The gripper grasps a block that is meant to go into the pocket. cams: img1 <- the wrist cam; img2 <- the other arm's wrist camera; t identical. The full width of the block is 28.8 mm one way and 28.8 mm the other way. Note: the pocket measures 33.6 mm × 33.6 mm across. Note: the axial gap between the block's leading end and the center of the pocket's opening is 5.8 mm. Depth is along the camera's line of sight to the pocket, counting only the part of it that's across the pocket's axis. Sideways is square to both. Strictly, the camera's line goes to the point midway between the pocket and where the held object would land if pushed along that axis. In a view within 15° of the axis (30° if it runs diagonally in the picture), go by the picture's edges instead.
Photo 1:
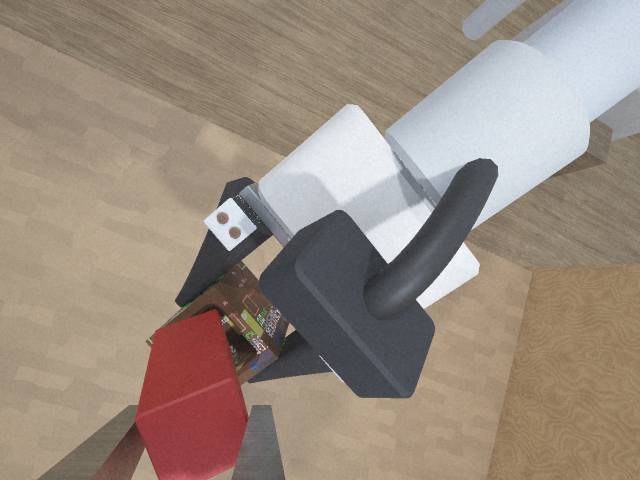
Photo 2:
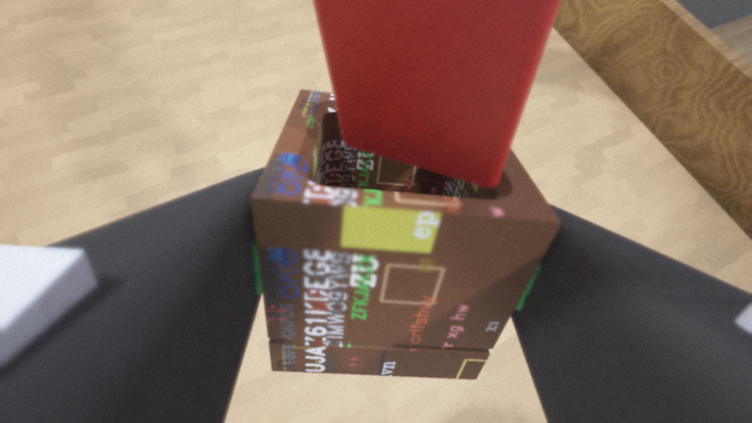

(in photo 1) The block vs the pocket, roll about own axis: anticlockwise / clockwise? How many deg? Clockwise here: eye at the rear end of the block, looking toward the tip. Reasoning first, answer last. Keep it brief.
Across its tip, its midline runs from (165, 357) to (224, 335)
Matched to the pocket, that would run from (172, 367) to (217, 325)
So it's rolled about 25° clockwise
Answer: Clockwise, 25°
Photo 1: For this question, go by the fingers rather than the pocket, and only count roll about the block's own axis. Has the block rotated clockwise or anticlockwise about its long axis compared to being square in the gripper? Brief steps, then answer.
Across its tip, its midline runs from (165, 357) to (224, 335)
Square in the fingers, that would run from (164, 350) to (225, 342)
So it's rolled about 15° anticlockwise
Answer: Anticlockwise
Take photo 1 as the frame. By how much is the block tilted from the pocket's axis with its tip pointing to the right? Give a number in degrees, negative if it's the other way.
-16
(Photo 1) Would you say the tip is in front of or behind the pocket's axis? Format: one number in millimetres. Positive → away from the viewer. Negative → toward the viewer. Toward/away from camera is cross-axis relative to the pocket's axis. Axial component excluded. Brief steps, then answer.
Photo 1: tip at (195, 346), pocket at (211, 349)
Photo 2: tip at (440, 114), pocket at (400, 140)
Let g be the gap along the axis, d the offset away from photo 1's camera, and s the offset to the right in photo 1
s ≈ -7.0 mm
In photo 1 it looks 2.3 mm out along the axis: 0.56 g + 0.83 d + 0.03 s = 2.3
In photo 2 it looks 6.1 mm out along the axis: 0.91 g + 0.39 d - 0.16 s = 6.1
Solving: g = 5.9 mm, d = -0.9 mm
Answer: -0.9
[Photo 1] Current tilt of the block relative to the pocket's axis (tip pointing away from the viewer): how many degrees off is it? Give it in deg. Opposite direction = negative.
+17
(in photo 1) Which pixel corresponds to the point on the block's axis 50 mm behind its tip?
(198, 404)
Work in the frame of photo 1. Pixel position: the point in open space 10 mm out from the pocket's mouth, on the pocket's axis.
(203, 360)
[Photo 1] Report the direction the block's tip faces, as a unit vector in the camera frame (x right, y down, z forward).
[-0.32, -0.13, 0.94]
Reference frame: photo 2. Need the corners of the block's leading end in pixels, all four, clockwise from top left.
(402, 59), (528, 85), (491, 188), (346, 145)
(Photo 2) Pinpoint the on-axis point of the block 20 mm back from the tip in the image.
(450, 10)
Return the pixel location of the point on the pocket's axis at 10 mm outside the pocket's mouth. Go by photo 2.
(409, 90)
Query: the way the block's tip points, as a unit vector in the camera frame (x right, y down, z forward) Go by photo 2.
[0.08, 0.54, 0.84]
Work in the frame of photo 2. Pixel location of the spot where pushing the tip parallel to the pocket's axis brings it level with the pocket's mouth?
(434, 141)
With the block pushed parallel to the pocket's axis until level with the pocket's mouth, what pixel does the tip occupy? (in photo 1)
(200, 340)
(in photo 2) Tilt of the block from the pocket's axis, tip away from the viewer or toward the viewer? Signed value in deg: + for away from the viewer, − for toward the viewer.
+22
